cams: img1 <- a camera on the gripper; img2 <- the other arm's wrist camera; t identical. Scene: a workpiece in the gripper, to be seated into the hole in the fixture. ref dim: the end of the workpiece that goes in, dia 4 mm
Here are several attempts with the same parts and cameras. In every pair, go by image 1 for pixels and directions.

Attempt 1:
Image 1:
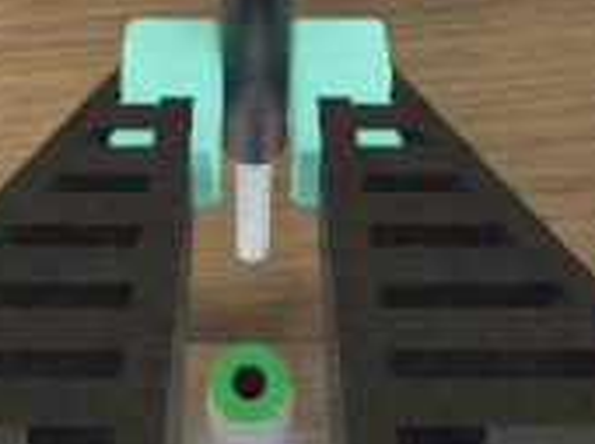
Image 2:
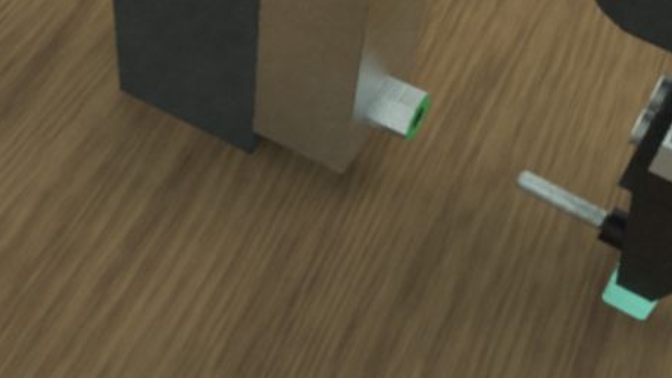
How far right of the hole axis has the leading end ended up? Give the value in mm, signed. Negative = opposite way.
+0.4
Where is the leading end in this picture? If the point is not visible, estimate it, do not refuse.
(251, 250)

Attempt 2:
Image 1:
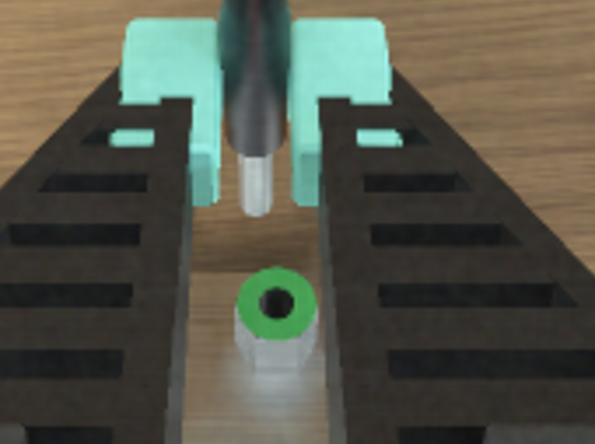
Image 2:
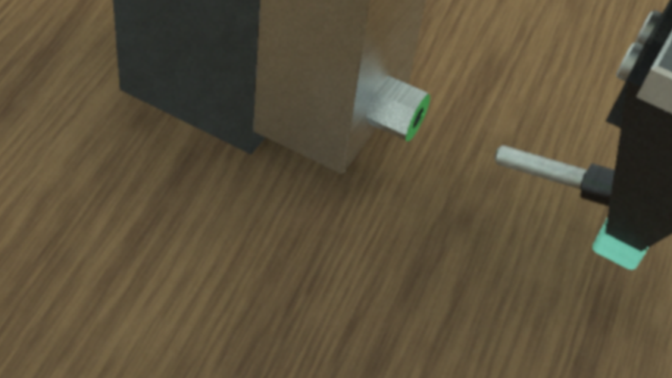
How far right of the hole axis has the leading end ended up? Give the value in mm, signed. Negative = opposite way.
-2.7
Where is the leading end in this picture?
(256, 203)

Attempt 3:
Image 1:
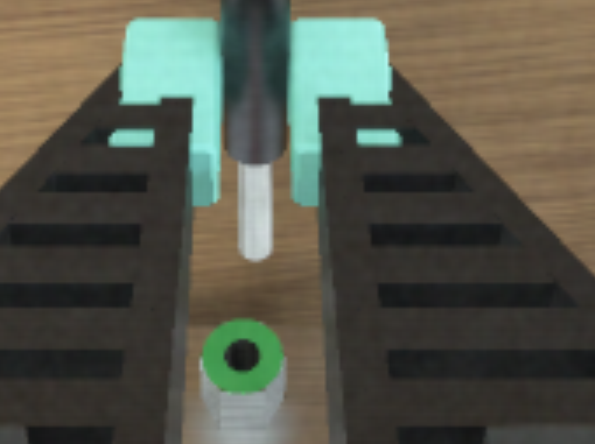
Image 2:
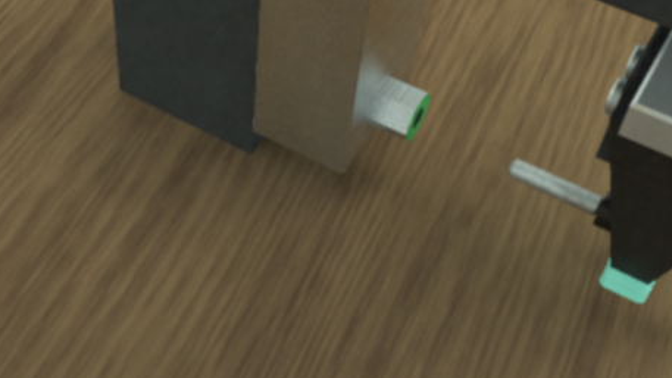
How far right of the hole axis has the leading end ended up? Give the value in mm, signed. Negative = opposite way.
+1.7
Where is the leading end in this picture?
(255, 249)

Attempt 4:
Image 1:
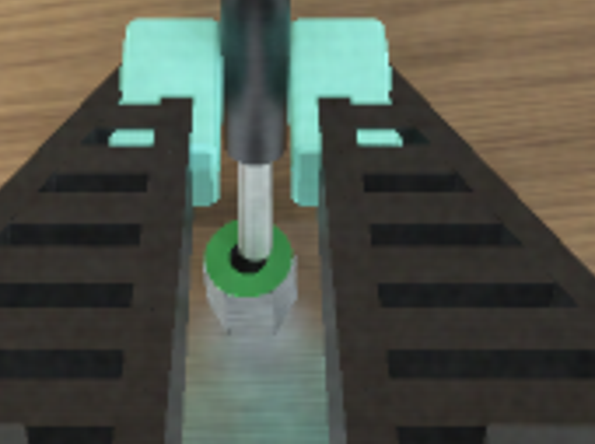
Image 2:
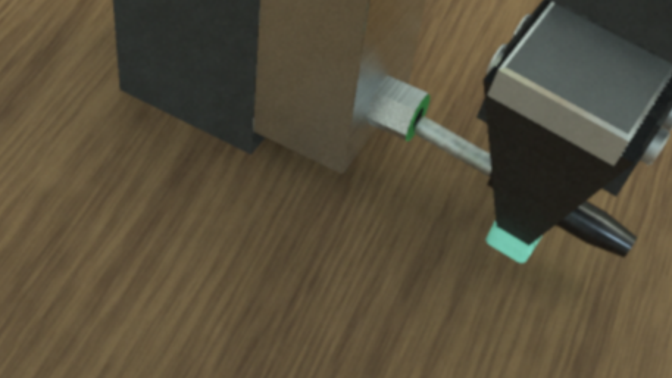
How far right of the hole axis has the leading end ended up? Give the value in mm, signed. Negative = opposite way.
+0.9
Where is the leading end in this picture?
(255, 249)
